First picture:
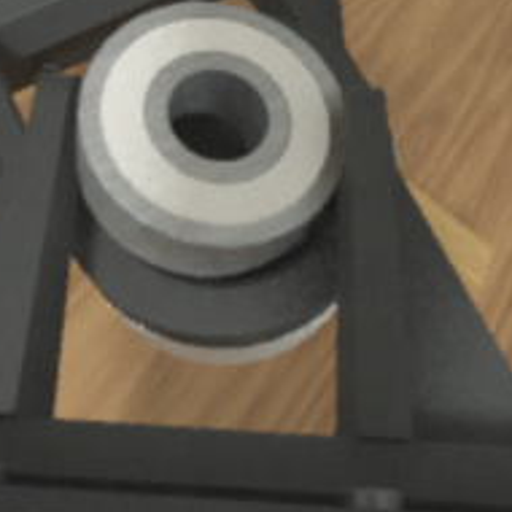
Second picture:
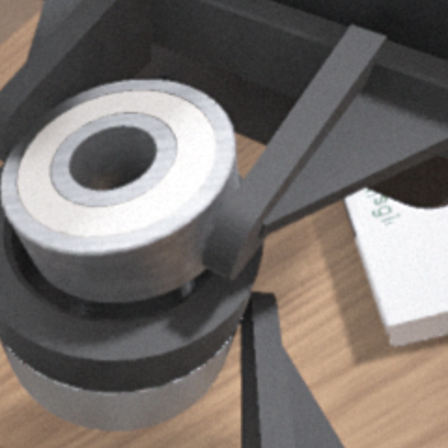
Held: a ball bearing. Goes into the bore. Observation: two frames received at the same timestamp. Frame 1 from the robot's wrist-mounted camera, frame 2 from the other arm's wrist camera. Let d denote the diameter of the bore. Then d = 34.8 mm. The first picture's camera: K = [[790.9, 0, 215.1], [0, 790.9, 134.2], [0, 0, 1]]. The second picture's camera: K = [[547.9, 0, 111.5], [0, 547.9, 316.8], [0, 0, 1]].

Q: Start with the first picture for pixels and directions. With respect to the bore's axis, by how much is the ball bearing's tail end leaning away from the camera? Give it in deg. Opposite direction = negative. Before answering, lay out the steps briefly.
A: Leading end at [202, 154]
10 mm back along its center line: [216, 120]
If it were straight, that would be at [199, 125]
The difference has a component of 4.3 px away from the camera
At about 7.29 px/mm, that's 4.3 / 7.29 = 0.6 mm
Its tail end leans asin(0.6 / 10) = 3° that way, so its leading end points towards the camera
Answer: 3
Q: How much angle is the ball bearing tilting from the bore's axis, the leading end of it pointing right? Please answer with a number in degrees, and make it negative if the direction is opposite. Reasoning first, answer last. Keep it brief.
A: Leading end at [202, 154]
10 mm back along its center line: [216, 120]
If it were straight, that would be at [199, 125]
The difference has a component of 16.9 px right
At about 7.94 px/mm, that's 16.9 / 7.94 = 2.1 mm
Its tail end leans asin(2.1 / 10) = 12° that way, so its leading end points left
Answer: -12
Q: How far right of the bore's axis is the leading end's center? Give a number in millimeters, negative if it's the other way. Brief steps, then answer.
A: Leading end at [202, 154], bore at [221, 158]
Gap along the axis ≈ 3.9 mm
Pushed straight in, it lands at [203, 164]
Its miss has a component of 18.2 px left
Scale that way ≈ 7.04 px/mm
Offset = 18.2 / 7.04 = 2.6 mm
Answer: -2.6
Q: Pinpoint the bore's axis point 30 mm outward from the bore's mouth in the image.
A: [216, 59]
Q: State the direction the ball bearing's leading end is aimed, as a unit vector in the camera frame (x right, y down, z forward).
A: [-0.19, 0.44, 0.88]
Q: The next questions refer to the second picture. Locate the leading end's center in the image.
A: [129, 212]
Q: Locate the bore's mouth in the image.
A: [113, 225]
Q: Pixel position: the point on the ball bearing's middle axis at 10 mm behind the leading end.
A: [115, 166]
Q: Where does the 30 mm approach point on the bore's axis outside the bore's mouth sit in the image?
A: [108, 65]
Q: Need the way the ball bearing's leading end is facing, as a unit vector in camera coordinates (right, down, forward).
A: [0.24, 0.51, 0.82]
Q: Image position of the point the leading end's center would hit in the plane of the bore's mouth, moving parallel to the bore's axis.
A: [129, 227]
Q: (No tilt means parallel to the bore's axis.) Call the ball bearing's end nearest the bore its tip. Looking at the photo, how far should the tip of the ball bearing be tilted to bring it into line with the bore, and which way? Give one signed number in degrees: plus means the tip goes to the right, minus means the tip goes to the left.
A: -13°
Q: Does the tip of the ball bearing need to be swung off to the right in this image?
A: No.
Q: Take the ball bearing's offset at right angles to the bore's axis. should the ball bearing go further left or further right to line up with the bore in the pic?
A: further left
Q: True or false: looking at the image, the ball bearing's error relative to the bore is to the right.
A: True
